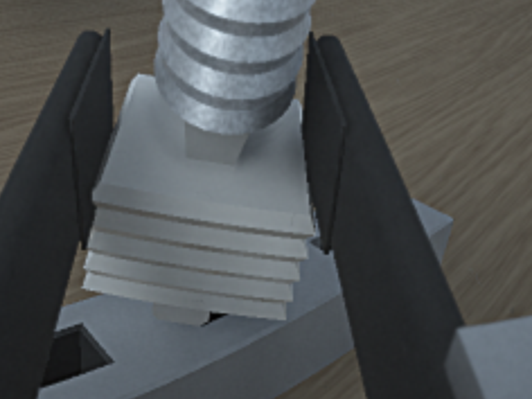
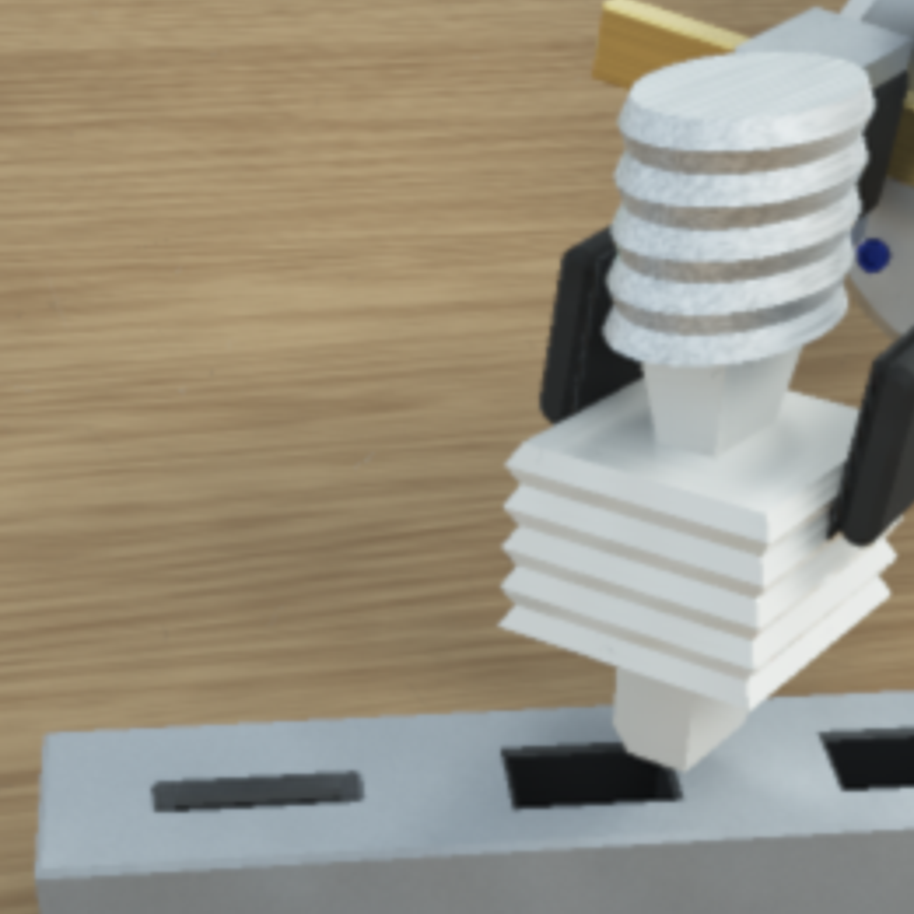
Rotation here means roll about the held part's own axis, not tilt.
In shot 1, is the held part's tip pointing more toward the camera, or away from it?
away

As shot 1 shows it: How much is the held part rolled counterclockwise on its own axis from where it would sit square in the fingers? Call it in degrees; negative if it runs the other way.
-3
